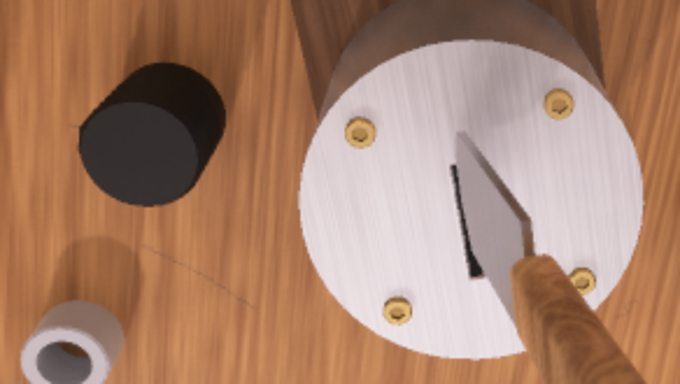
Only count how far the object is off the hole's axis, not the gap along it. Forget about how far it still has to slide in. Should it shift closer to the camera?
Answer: No
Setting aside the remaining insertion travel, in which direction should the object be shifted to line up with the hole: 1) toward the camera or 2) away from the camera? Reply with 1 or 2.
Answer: 2
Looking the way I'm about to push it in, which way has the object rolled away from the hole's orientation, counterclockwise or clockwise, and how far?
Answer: Clockwise, 2°.
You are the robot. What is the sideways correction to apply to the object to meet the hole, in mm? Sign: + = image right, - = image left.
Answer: +0.9 mm
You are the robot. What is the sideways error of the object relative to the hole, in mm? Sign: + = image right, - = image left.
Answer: -0.9 mm
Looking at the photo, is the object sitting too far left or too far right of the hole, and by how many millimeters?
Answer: Too far left, 0.9 mm
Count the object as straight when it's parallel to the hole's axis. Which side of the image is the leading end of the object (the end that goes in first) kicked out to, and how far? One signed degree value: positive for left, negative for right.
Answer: 10°
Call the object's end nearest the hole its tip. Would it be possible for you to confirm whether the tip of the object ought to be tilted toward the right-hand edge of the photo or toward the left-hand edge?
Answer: It ought to be tilted toward the right-hand edge.
